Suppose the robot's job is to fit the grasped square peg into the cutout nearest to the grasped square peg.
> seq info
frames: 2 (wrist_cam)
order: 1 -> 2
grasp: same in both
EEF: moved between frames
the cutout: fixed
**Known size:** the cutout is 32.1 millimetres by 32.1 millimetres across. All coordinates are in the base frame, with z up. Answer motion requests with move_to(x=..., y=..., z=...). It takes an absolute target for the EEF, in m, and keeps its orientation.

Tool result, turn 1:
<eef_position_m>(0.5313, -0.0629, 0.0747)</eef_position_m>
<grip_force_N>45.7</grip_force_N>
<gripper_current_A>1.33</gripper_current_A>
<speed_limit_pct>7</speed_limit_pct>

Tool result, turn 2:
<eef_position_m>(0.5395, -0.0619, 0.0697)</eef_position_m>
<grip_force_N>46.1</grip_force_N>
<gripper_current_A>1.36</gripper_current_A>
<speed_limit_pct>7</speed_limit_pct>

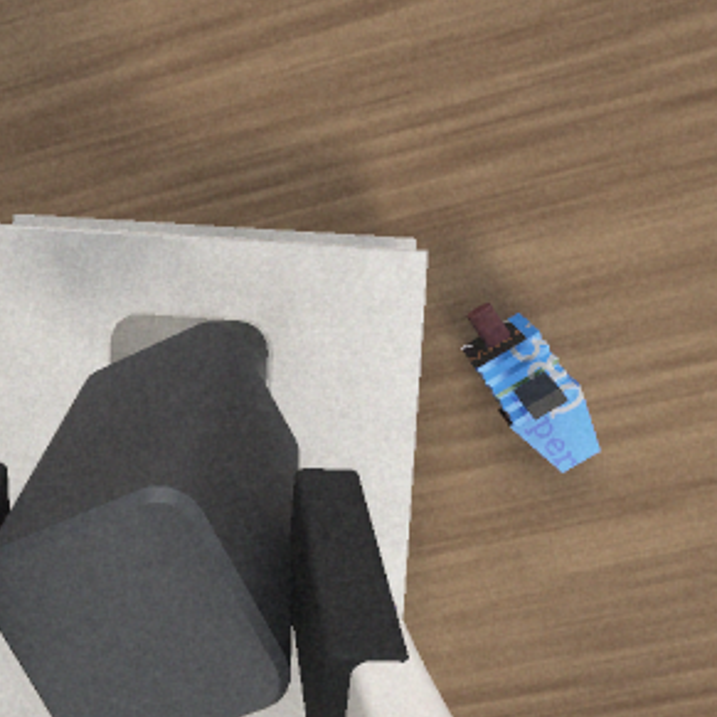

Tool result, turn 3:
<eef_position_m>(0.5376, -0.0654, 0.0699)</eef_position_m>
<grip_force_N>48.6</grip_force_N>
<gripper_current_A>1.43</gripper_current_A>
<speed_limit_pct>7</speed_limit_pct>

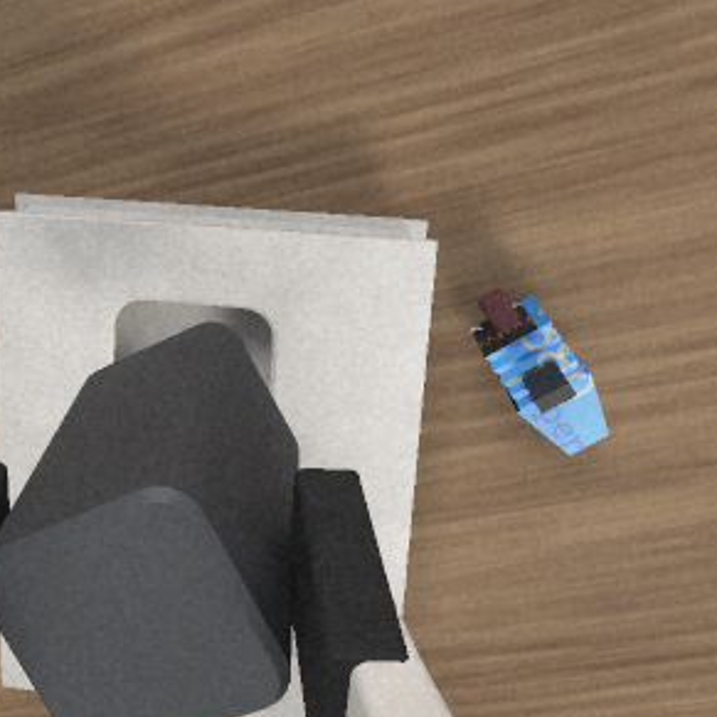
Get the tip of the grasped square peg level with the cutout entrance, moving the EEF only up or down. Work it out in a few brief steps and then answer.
Now at (0.5376, -0.0654, 0.0699)
Move by (0.0000, 0.0000, -0.0246)
x: 0.5376 + 0.0000 = 0.5376
y: -0.0654 + 0.0000 = -0.0654
z: 0.0699 - 0.0246 = 0.0453
So: move_to(x=0.5376, y=-0.0654, z=0.0453)
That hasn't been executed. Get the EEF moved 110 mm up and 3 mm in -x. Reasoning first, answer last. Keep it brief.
Now at (0.5376, -0.0654, 0.0699)
Move by (-0.0030, 0.0000, 0.1100)
x: 0.5376 - 0.0030 = 0.5346
y: -0.0654 + 0.0000 = -0.0654
z: 0.0699 + 0.1100 = 0.1799
So: move_to(x=0.5346, y=-0.0654, z=0.1799)
